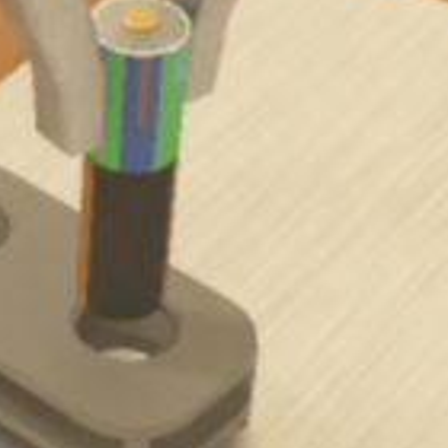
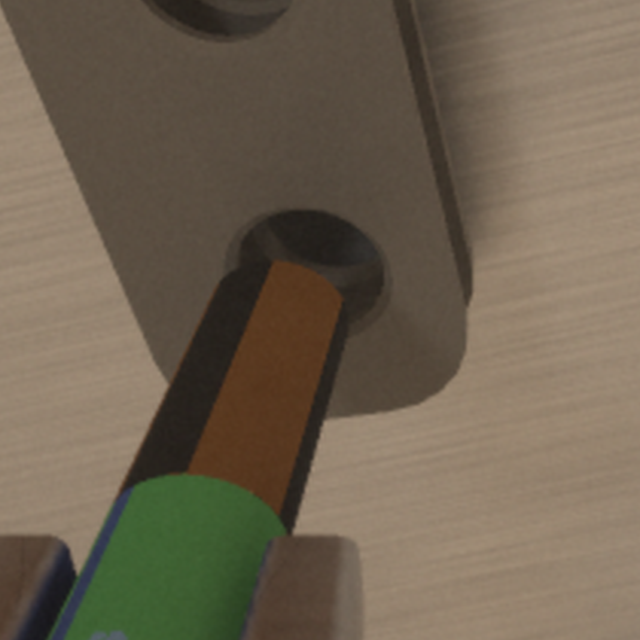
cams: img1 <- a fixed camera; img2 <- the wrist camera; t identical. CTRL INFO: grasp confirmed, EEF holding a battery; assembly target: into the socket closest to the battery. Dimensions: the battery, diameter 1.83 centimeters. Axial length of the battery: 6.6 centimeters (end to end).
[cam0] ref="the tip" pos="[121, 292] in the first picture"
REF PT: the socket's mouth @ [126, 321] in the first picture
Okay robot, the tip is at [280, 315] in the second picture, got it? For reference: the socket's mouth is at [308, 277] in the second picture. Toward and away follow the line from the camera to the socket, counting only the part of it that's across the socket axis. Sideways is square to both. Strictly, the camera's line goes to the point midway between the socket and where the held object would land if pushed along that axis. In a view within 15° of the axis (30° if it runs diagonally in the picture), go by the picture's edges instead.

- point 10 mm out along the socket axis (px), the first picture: [128, 284]
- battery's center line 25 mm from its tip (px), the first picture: [128, 195]
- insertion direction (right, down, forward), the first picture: [-0.02, 0.69, 0.72]
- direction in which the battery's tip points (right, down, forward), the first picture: [-0.02, 0.69, 0.72]
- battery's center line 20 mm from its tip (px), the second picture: [242, 418]
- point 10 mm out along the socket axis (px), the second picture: [293, 320]
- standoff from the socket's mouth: 9.0 mm
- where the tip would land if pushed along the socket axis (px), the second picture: [294, 277]
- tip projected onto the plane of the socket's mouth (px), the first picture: [118, 324]
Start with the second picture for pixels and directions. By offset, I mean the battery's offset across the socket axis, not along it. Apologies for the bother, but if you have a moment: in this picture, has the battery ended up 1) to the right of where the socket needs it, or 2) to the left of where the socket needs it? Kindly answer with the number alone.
2
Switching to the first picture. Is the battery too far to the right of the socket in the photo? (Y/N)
N
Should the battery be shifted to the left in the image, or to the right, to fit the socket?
It should be shifted to the right.
